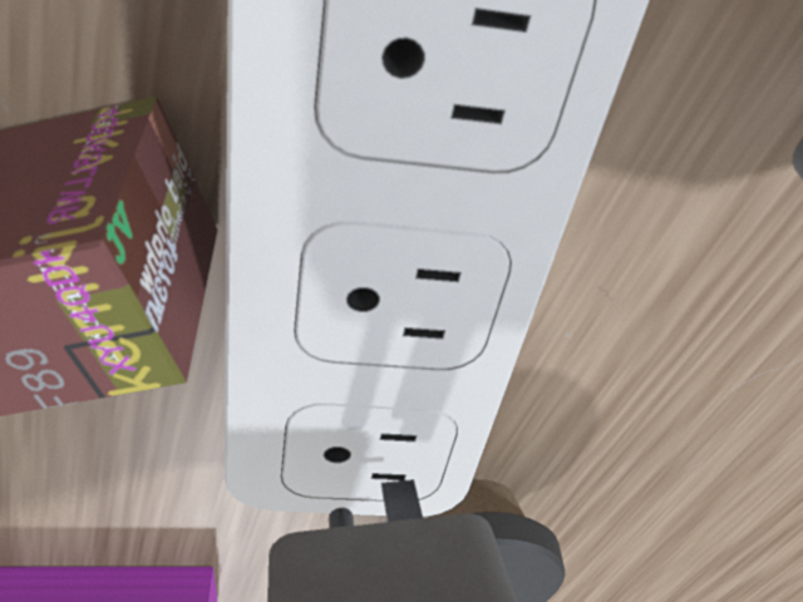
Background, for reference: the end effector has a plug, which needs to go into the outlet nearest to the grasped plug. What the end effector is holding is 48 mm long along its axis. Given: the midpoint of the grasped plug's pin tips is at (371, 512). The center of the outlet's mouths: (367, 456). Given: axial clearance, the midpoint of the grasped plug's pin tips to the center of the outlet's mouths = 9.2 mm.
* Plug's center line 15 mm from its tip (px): (380, 569)
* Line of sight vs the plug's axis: 40°
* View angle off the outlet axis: 54°
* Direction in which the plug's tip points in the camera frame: [-0.13, -0.41, 0.90]
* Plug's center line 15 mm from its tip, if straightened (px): (373, 586)
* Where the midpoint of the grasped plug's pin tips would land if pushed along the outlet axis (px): (370, 472)
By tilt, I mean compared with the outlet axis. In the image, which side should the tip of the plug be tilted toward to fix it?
Right
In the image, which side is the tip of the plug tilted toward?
Left
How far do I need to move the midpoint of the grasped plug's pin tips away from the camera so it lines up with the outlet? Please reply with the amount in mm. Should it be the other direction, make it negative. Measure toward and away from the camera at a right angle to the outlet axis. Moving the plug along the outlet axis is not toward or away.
-5.2
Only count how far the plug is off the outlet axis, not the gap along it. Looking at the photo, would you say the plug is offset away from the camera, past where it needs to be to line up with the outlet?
Yes
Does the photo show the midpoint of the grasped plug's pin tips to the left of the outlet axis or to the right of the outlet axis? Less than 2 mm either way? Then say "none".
none
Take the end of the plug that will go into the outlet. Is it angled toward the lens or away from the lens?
Away from the lens
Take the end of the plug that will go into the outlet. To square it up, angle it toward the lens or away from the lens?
Toward the lens
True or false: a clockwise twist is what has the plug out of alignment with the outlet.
False
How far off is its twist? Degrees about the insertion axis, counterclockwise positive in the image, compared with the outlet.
+8
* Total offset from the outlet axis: 5.2 mm
